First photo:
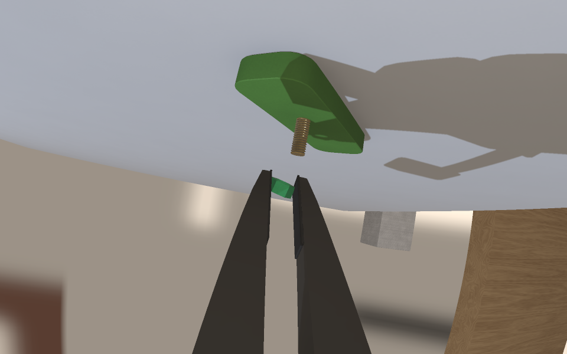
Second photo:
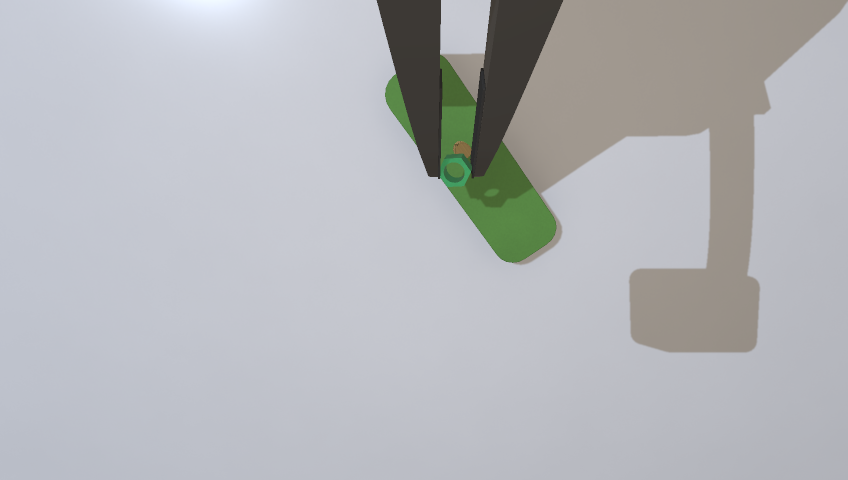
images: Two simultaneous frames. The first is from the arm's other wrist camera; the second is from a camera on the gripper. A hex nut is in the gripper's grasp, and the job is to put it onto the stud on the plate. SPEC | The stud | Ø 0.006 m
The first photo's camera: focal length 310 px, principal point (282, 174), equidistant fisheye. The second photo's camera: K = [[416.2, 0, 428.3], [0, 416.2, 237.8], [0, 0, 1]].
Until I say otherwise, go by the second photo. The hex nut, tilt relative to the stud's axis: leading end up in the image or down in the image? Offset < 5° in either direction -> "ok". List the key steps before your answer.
Leading end at (456, 167)
10 mm back along its center line: (451, 177)
If it were straight, that would be at (458, 171)
The difference has a component of 6.7 px down in the image
At about 3.2 px/mm, that's 6.7 / 3.2 = 2.1 mm
Its rear end leans asin(2.1 / 10) = 12° that way, so its leading end points up in the image
=> Up
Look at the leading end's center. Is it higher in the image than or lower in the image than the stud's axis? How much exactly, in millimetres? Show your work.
Leading end at (456, 167), stud at (463, 151)
Gap along the axis ≈ 11.3 mm
Pushed straight on, it lands at (454, 164)
Its miss has a component of 13.1 px down in the image
Scale that way ≈ 2.81 px/mm
Offset = 13.1 / 2.81 = 4.7 mm
=> 4.7 mm lower
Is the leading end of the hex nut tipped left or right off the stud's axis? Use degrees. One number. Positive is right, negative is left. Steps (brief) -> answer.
Leading end at (456, 167)
10 mm back along its center line: (451, 177)
If it were straight, that would be at (458, 171)
The difference has a component of 7.0 px left
At about 3.18 px/mm, that's 7.0 / 3.18 = 2.2 mm
Its rear end leans asin(2.2 / 10) = 13° that way, so its leading end points right
=> 13
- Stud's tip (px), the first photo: (297, 154)
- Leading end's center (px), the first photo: (283, 181)
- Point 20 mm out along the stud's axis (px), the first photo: (289, 204)
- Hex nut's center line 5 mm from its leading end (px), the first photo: (278, 193)
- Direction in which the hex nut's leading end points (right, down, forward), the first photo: [0.41, -0.91, -0.05]
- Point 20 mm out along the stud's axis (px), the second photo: (468, 155)
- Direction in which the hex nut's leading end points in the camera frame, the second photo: [0.22, -0.46, 0.86]
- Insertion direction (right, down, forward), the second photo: [0.00, -0.27, 0.96]
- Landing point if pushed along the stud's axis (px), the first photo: (288, 154)
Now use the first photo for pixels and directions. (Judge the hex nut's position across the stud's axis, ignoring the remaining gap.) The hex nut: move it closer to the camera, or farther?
Closer
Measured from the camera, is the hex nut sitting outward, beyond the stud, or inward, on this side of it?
Outward
